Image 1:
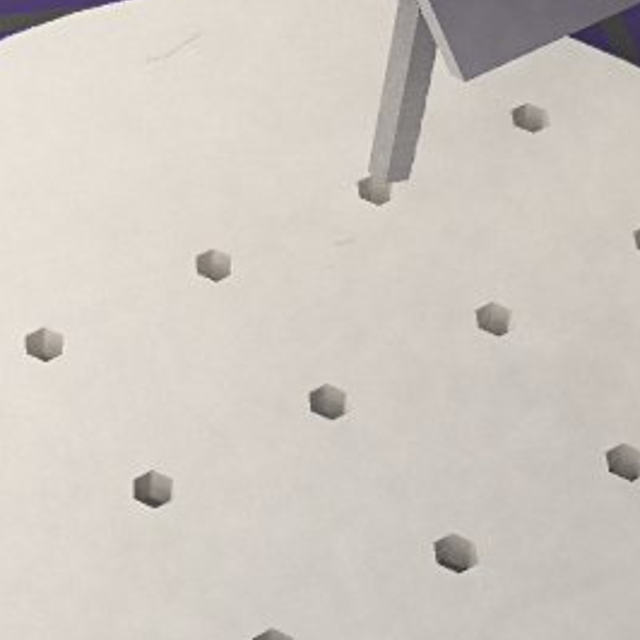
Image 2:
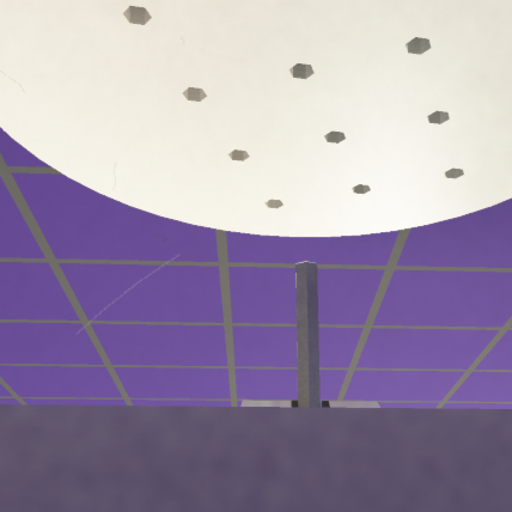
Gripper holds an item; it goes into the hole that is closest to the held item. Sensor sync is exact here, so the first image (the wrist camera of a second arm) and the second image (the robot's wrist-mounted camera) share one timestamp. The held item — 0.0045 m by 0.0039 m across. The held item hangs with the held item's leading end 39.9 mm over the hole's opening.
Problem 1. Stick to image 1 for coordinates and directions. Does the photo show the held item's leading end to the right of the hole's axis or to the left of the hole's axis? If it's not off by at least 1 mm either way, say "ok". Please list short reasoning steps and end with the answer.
Tip at (390, 168), hole at (329, 401)
Gap along the axis ≈ 39.9 mm
Pushed straight in, it lands at (328, 406)
Its miss has a component of 0.3 px to the left
Scale that way ≈ 9.2 px/mm
Offset = 0.3 / 9.2 = 0.0 mm
Final answer: ok
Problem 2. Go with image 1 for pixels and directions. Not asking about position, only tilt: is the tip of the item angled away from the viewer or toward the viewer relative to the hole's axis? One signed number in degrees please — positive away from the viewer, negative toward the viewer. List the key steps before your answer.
Tip at (390, 168)
10 mm back along its center line: (404, 98)
If it were straight, that would be at (409, 96)
The difference has a component of 2.9 px toward the viewer
At about 7.91 px/mm, that's 2.9 / 7.91 = 0.4 mm
Its back end leans asin(0.4 / 10) = 2° that way, so its tip points away from the viewer
Final answer: 2
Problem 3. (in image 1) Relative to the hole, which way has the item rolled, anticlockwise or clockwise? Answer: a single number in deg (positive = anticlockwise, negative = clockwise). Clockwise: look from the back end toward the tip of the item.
-19
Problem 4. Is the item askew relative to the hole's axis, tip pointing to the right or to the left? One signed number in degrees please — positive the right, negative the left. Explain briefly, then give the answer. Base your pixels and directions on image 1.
Tip at (390, 168)
10 mm back along its center line: (404, 98)
If it were straight, that would be at (409, 96)
The difference has a component of 4.6 px to the left
At about 11.17 px/mm, that's 4.6 / 11.17 = 0.4 mm
Its back end leans asin(0.4 / 10) = 2° that way, so its tip points to the right
Final answer: 2
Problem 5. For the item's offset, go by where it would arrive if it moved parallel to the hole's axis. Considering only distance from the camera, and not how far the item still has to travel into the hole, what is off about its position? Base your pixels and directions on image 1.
It is too close to the camera
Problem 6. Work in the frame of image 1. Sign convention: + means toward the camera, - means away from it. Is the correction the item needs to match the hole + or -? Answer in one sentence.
The correction is -.
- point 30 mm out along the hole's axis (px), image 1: (374, 229)
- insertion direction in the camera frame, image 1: [0.02, 0.58, 0.81]
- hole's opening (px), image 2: (301, 71)
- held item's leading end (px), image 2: (306, 264)
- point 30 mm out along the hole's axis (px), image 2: (302, 214)
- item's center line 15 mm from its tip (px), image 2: (307, 344)
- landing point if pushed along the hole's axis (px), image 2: (304, 72)
